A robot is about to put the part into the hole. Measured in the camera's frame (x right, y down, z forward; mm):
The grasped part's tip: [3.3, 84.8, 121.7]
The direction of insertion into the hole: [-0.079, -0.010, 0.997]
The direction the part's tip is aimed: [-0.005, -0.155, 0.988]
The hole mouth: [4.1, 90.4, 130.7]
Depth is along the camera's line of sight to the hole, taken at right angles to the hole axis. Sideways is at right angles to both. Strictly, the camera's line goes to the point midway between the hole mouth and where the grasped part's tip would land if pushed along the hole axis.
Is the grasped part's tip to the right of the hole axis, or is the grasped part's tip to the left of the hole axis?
left
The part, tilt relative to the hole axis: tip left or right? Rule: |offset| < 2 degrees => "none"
right
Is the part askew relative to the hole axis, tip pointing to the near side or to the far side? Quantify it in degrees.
7.7 degrees to the near side
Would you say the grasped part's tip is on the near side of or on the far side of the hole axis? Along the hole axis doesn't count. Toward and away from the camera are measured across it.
near side
